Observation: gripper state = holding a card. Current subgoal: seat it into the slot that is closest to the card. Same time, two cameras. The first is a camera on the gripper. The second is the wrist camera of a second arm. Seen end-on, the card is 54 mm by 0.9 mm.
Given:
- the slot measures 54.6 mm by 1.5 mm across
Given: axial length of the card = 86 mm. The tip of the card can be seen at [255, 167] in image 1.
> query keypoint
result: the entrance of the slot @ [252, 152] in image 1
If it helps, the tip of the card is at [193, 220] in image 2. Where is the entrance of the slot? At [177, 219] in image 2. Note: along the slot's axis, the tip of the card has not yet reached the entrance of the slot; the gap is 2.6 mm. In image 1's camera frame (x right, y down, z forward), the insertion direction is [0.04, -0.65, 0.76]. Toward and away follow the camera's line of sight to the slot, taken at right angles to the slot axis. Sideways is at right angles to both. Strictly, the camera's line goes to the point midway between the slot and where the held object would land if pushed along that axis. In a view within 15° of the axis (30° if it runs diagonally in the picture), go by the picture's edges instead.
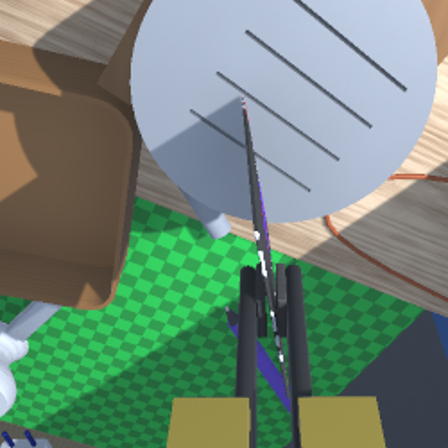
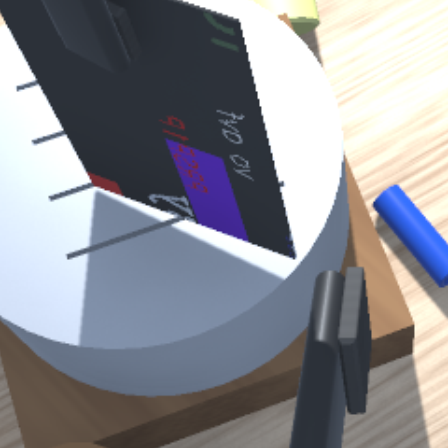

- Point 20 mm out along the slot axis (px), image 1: [252, 181]
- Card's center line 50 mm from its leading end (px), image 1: [264, 242]
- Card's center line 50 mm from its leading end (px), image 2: [144, 98]
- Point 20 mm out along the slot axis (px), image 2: [160, 183]
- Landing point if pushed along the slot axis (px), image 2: [195, 225]
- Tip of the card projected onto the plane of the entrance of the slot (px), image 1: [255, 163]

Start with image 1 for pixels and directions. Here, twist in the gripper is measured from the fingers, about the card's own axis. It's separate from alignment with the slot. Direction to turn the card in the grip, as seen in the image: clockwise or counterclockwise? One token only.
clockwise

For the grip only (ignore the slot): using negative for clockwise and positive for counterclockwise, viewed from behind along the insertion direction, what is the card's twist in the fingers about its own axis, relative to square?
7°

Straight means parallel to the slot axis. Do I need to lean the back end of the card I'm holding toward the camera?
No.

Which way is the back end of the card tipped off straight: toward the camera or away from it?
The back end is tipped toward the camera.

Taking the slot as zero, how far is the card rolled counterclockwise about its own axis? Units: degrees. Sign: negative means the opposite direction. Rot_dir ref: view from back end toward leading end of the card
-44

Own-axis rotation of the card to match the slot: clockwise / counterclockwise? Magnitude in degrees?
Counterclockwise, 44°

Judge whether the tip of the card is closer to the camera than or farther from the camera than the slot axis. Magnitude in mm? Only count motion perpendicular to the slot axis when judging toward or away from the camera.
Farther, 4.6 mm

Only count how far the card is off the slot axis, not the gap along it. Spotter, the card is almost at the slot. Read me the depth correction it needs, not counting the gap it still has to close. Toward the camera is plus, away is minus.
+4.6 mm

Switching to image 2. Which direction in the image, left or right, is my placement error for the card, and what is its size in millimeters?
Right, 3.4 mm

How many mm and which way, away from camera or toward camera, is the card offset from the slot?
3.3 mm toward the camera.
